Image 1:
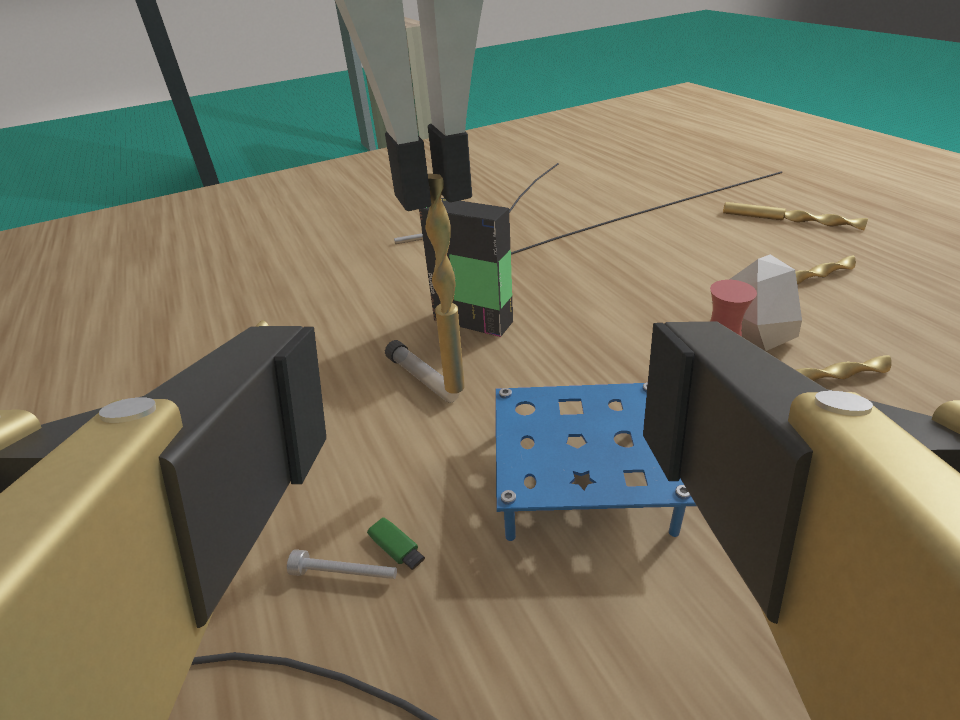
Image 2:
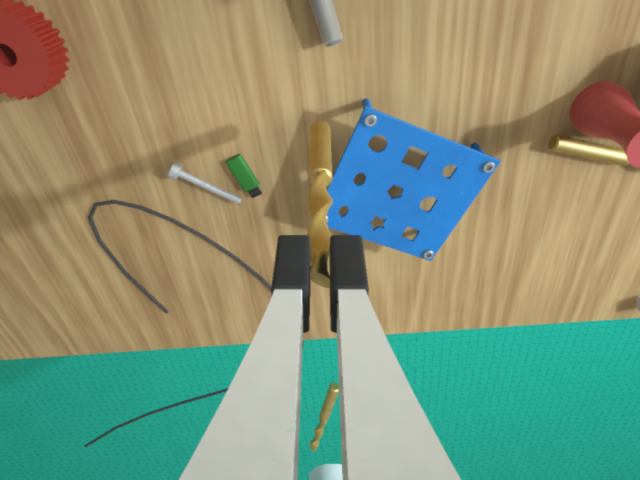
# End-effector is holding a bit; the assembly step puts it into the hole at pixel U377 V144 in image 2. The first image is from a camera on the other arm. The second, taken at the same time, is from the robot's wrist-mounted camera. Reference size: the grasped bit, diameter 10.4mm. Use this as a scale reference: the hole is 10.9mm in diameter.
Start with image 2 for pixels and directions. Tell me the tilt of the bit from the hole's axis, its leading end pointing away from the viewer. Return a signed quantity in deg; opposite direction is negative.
-2.7
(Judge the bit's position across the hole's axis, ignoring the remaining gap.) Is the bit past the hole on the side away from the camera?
No
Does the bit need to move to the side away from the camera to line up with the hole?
Yes
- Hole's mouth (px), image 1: (525, 408)
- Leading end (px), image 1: (454, 388)
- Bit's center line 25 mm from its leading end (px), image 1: (450, 350)
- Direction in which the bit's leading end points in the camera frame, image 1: [0.05, 0.76, 0.65]
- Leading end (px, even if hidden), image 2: (320, 128)
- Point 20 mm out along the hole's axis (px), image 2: (381, 159)
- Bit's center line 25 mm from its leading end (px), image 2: (320, 151)
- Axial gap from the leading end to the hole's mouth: 14 mm
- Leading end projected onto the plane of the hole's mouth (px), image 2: (320, 118)
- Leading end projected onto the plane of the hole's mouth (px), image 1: (457, 408)
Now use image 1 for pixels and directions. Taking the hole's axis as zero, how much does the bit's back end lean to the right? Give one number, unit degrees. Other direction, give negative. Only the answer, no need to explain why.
0.9
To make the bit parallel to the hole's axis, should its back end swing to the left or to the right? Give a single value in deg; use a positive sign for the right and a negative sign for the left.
-0.9
